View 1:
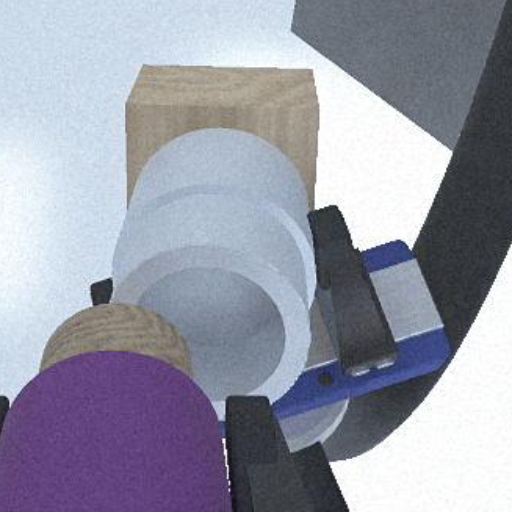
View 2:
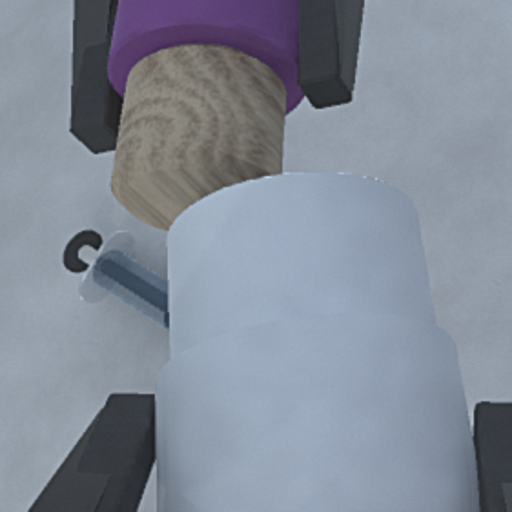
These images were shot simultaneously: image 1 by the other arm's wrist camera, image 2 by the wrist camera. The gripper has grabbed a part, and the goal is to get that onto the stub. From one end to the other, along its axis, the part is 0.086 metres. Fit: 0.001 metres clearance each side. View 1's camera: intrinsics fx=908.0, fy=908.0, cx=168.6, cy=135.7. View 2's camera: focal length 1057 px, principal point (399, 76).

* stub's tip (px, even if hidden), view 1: (117, 365)
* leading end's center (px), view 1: (206, 336)
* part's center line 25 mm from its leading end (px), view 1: (213, 268)
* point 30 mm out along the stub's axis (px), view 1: (121, 287)
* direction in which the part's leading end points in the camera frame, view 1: [-0.10, 0.35, -0.93]
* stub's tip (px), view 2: (195, 203)
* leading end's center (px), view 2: (294, 231)
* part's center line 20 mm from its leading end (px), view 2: (307, 362)
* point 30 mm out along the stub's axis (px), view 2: (173, 397)
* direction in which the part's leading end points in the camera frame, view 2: [-0.14, -0.83, 0.54]
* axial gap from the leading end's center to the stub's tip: 6.3 mm
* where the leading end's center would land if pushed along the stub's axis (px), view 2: (296, 193)
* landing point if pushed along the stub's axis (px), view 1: (209, 354)
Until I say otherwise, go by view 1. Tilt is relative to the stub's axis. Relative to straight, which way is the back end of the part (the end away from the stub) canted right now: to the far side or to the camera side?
Camera side
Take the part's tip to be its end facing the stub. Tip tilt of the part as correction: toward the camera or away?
As correction, the tip should be tilted 3° toward the camera.
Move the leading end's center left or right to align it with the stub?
left
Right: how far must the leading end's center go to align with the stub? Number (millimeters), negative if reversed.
-15.9
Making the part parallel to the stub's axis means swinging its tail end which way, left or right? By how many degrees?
left, 7°
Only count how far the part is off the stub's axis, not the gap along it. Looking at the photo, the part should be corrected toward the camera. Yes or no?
No
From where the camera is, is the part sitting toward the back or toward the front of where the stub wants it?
front
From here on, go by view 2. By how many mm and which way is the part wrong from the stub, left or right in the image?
15.1 mm right
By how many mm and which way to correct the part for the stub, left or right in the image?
15.1 mm left
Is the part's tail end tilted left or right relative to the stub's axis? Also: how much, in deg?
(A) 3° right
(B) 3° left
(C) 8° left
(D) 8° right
D
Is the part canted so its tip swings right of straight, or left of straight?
Left
